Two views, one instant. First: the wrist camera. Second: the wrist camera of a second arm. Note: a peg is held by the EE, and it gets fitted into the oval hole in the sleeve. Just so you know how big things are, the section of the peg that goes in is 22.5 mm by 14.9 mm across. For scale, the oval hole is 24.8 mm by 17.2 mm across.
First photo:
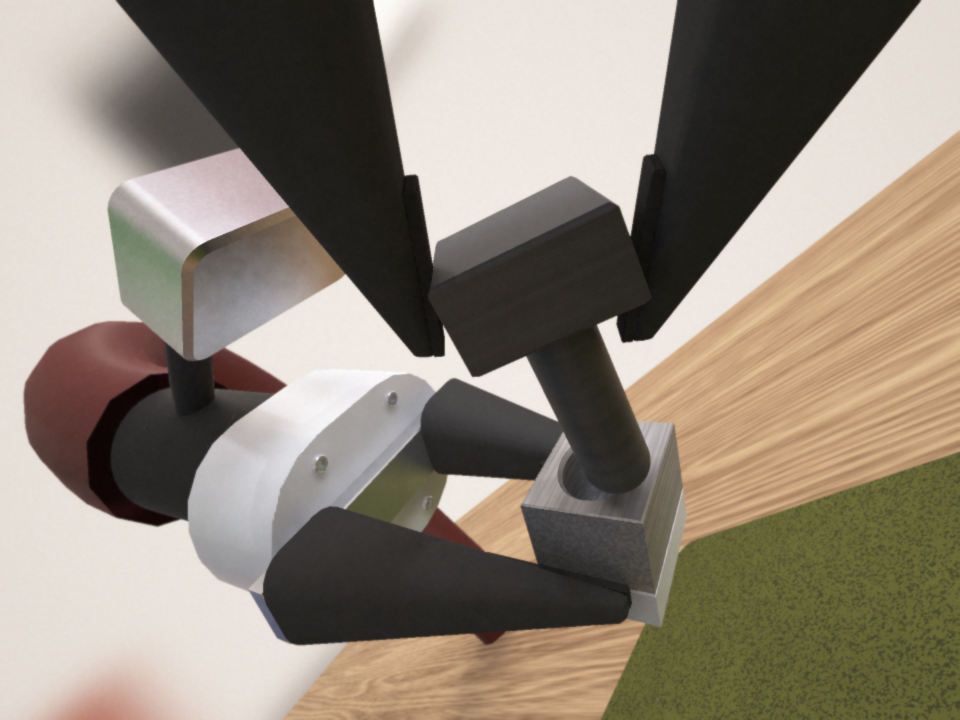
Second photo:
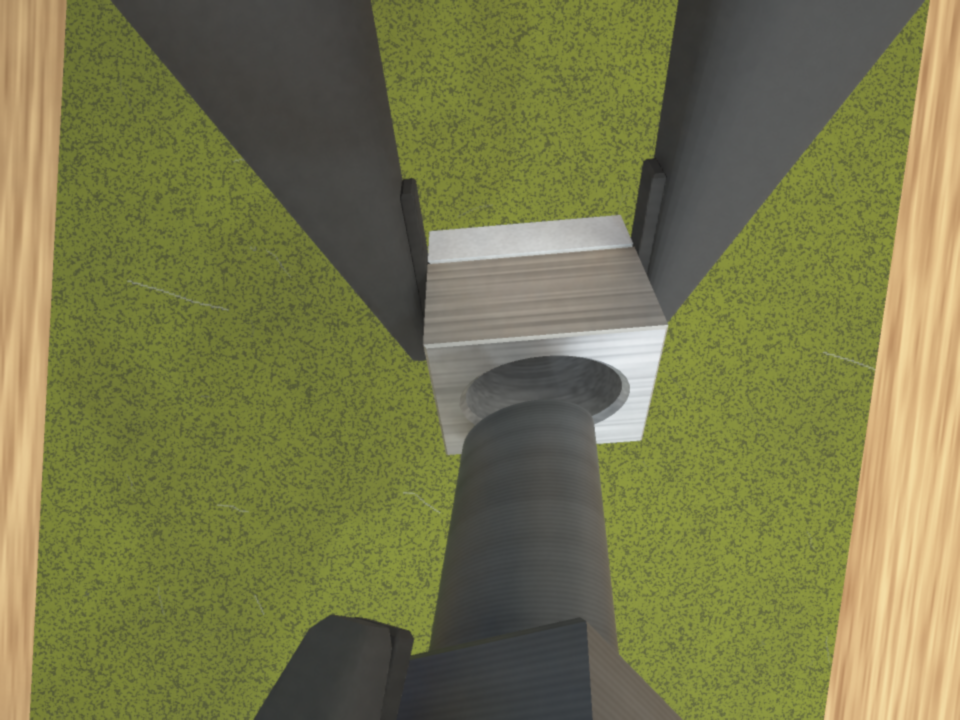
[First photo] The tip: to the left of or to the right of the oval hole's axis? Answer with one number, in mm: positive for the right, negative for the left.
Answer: 3.1

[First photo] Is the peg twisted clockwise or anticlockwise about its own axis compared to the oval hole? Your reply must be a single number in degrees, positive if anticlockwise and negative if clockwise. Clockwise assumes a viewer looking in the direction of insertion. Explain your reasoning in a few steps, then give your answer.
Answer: Across its tip, its midline runs from [582, 470] to [646, 444]
Matched to the oval hole, that would run from [583, 458] to [647, 456]
So it's rolled about 30° anticlockwise
Final answer: 30

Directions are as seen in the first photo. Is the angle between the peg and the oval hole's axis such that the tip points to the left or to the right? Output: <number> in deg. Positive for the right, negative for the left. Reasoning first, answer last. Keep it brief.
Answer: Tip at [614, 457]
50 mm back along its center line: [523, 256]
If it were straight, that would be at [571, 236]
The difference has a component of 50.9 px to the left
At about 5.6 px/mm, that's 50.9 / 5.6 = 9.1 mm
Its rear end leans asin(9.1 / 50) = 10° that way, so its tip points to the right
Final answer: 10

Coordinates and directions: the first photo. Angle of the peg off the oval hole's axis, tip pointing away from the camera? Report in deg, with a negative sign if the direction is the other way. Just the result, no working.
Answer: 3

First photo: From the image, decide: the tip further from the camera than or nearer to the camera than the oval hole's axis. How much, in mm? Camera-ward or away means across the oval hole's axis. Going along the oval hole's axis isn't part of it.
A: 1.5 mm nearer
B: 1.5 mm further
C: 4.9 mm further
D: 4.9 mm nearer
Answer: D

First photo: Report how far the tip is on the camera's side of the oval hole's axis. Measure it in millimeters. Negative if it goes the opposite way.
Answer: 4.9
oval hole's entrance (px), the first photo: [600, 461]
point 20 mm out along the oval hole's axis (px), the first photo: [585, 387]
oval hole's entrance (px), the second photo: [544, 399]
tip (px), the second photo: [526, 439]
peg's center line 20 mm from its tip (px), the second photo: [522, 551]
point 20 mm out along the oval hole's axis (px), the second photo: [563, 515]
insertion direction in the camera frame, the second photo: [-0.04, -0.71, 0.71]
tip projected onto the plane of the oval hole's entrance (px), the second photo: [523, 419]
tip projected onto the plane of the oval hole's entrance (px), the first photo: [617, 472]

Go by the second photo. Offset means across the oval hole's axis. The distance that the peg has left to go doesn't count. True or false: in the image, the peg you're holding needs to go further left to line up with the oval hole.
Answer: False

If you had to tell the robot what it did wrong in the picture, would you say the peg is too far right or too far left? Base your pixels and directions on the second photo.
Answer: I'd say it's too far left.

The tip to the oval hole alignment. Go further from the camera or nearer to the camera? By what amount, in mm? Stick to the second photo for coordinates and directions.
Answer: 4.4 mm nearer

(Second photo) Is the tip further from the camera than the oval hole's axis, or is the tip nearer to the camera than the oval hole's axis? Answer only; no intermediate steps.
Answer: further
